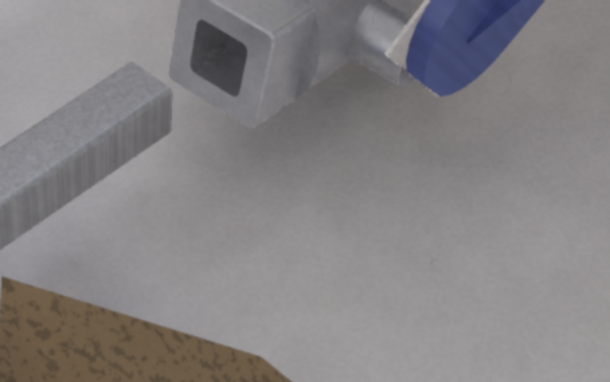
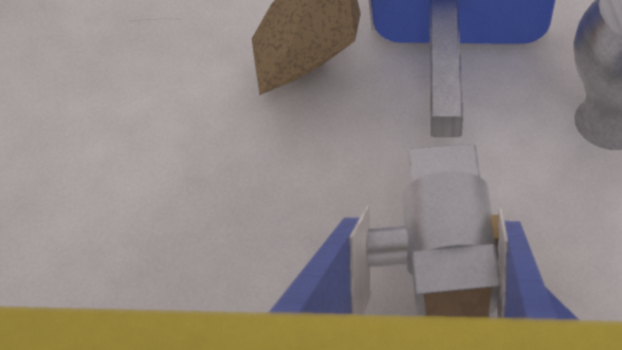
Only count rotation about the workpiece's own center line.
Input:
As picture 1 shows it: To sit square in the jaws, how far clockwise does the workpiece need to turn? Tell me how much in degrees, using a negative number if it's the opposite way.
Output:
0.7
